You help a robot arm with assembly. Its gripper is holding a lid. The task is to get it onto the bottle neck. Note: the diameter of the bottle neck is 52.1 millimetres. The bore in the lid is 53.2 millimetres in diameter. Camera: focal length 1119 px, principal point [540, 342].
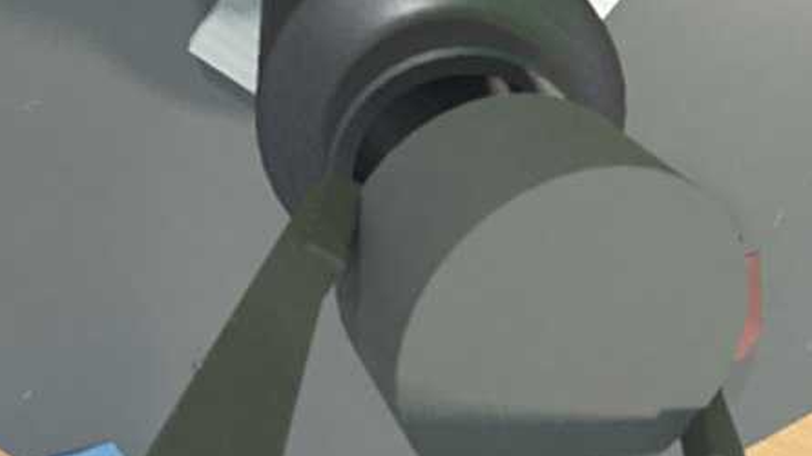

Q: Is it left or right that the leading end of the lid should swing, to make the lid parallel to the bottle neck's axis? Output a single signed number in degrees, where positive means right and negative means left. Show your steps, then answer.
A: Leading end at [501, 258]
30 mm back along its center line: [579, 346]
If it were straight, that would be at [533, 354]
The difference has a component of 47.0 px right
At about 6.72 px/mm, that's 47.0 / 6.72 = 7.0 mm
Its back end leans asin(7.0 / 30) = 13° that way, so its leading end points left
=> +13
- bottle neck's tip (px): [464, 181]
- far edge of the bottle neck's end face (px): [499, 286]
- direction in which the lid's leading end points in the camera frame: [-0.42, -0.49, 0.76]
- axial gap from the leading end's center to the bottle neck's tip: 31.5 mm
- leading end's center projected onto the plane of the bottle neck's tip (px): [474, 181]
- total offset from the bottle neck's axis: 2.1 mm
